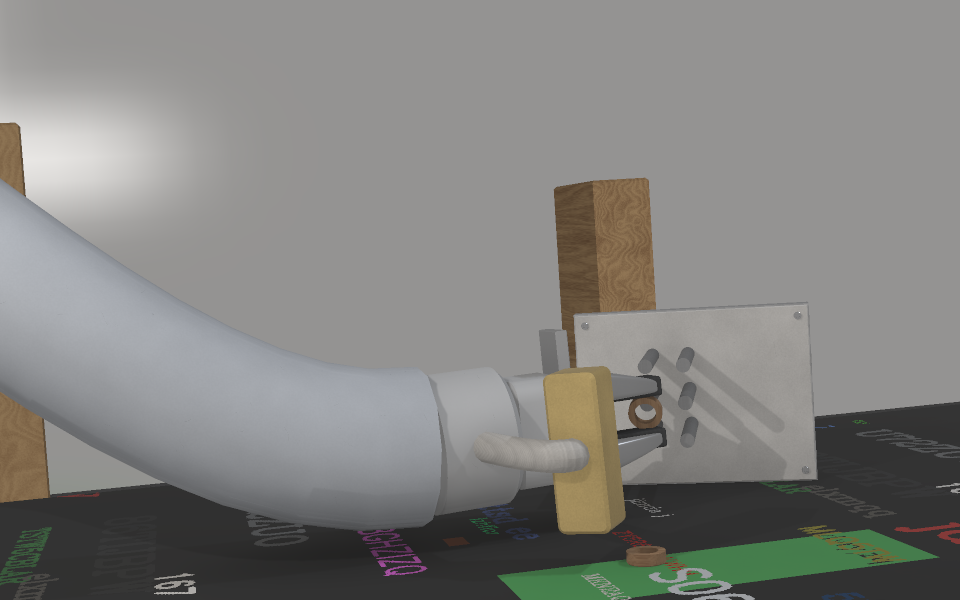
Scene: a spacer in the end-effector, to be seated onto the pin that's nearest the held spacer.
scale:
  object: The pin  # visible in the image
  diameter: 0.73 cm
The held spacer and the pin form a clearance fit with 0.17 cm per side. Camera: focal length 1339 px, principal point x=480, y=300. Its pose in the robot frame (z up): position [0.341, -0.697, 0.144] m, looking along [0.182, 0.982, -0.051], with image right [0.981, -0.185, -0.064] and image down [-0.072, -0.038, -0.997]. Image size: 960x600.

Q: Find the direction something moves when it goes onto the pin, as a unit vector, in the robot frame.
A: [0.37, 0.93, 0.00]
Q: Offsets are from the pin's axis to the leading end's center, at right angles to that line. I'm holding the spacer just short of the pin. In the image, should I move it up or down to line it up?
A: up
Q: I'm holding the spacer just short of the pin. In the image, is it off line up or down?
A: down
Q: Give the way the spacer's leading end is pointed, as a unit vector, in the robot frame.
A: [0.37, 0.90, 0.24]
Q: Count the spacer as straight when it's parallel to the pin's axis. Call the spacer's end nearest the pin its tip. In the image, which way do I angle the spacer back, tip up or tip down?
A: Tip down
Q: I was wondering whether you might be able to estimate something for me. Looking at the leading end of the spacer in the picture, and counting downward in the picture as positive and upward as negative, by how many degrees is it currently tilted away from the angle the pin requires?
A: -14°
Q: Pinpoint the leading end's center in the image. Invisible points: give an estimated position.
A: x=645, y=410
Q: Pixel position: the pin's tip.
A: x=647, y=404
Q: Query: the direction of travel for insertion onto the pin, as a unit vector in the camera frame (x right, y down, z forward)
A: [0.19, -0.06, 0.98]
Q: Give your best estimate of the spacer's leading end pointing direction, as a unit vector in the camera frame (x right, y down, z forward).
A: [0.18, -0.30, 0.94]
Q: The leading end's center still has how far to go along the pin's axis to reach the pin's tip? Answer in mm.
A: Hard to tell when looking along the axis: about 0 to 29 mm. A look from the side would help.
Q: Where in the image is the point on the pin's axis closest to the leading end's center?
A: x=645, y=407
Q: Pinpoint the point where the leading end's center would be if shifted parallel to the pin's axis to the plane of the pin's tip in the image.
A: x=647, y=407
